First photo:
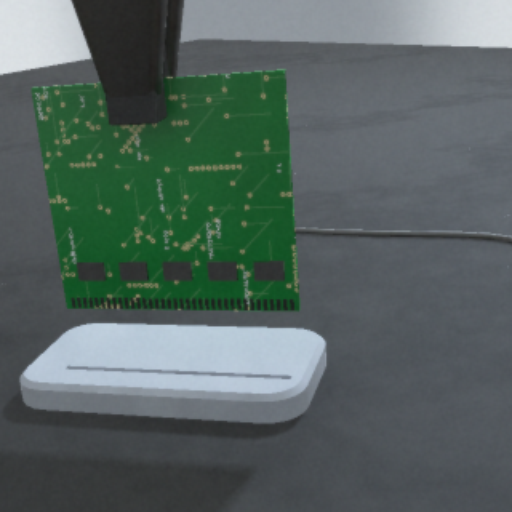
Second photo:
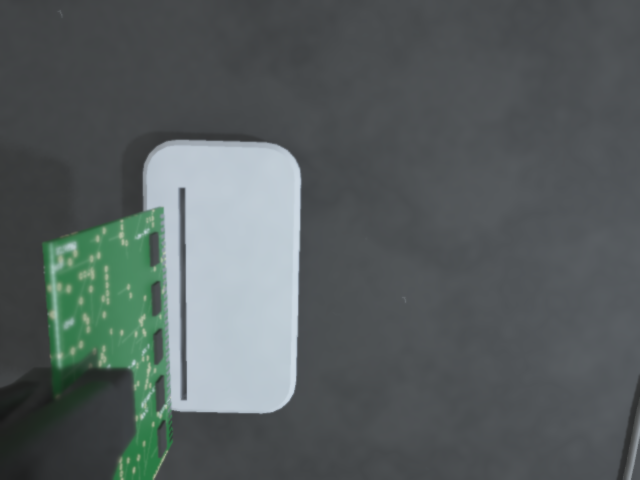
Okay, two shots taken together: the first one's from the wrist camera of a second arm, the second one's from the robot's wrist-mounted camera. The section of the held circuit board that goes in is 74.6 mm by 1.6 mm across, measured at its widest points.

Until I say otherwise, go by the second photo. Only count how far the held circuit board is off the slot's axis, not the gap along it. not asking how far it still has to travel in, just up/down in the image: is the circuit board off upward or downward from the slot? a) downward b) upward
a

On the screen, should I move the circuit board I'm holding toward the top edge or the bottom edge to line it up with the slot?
top

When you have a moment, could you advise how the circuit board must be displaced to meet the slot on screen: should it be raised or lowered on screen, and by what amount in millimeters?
Raised, 4.1 mm
